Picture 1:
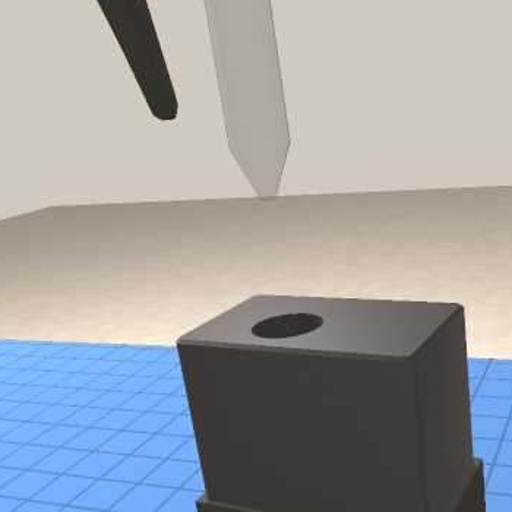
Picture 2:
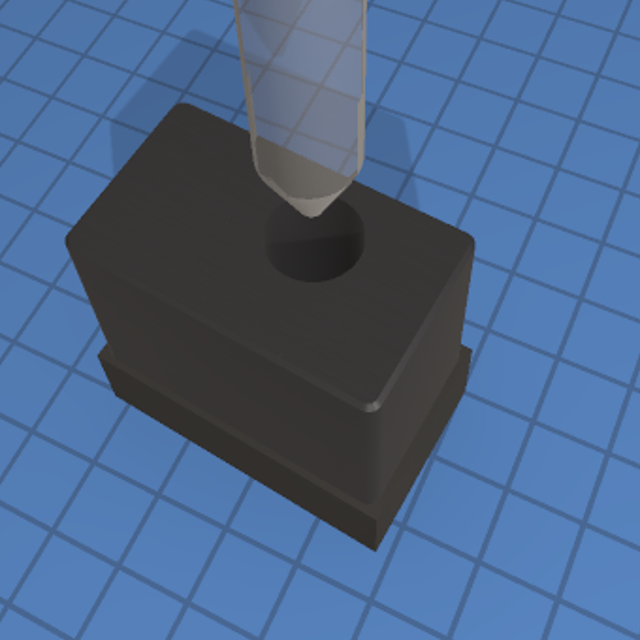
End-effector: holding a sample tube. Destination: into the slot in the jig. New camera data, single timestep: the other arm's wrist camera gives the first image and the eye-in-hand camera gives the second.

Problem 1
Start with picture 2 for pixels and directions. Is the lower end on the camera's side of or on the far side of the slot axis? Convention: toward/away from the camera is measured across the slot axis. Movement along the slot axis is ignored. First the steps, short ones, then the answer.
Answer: Picture 2: lower end at [311, 206], slot at [313, 236]
Picture 1: lower end at [268, 199], slot at [287, 325]
Let g be the gap along the axis, d the offset away from picture 2's camera, and s the offset to the right in picture 2
s ≈ 0.0 mm
In picture 2 it looks 5.2 mm out along the axis: 0.52 g + 0.85 d = 5.2
In picture 1 it looks 37.3 mm out along the axis: 0.95 g - 0.32 d = 37.3
Solving: g = 34.3 mm, d = -14.8 mm
Final answer: Camera's side
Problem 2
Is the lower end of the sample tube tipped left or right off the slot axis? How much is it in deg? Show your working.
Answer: Lower end at [311, 206]
30 mm back along its center line: [305, 97]
If it were straight, that would be at [303, 96]
The difference has a component of 2.0 px right
At about 6.74 px/mm, that's 2.0 / 6.74 = 0.3 mm
Its rear end leans asin(0.3 / 30) = 1° that way, so its lower end points left
Final answer: 1° left
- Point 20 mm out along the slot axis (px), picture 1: [277, 258]
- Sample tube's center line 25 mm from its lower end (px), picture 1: [254, 112]
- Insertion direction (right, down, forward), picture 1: [0.10, 0.94, 0.31]
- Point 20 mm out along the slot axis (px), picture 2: [309, 181]
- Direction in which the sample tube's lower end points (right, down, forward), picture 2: [0.07, 0.58, 0.81]
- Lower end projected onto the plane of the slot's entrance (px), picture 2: [318, 301]
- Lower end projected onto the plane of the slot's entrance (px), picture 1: [284, 310]
